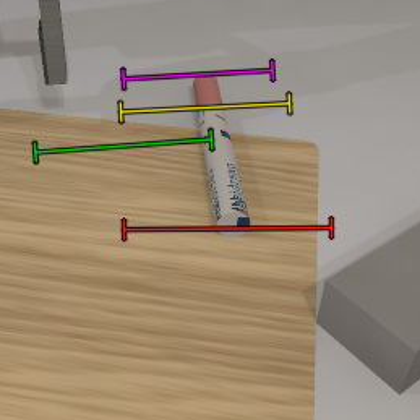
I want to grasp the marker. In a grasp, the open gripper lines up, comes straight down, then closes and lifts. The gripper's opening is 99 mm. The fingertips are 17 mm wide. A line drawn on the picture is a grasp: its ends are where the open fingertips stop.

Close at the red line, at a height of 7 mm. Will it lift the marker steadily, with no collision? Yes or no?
Yes
